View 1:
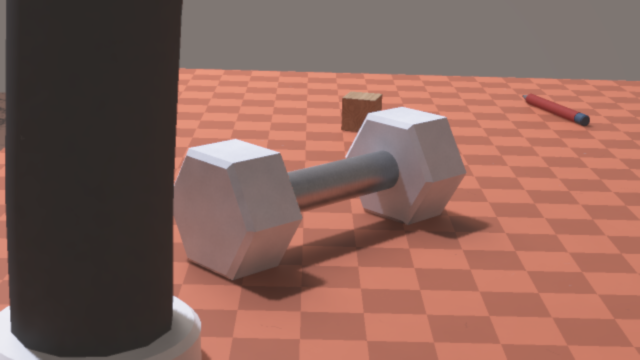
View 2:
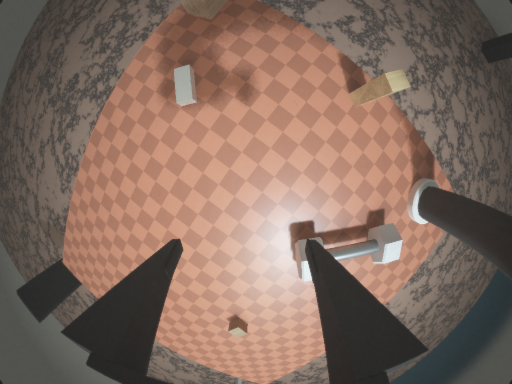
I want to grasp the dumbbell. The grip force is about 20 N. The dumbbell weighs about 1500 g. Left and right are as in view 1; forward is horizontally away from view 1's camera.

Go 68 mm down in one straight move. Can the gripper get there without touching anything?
Yes.
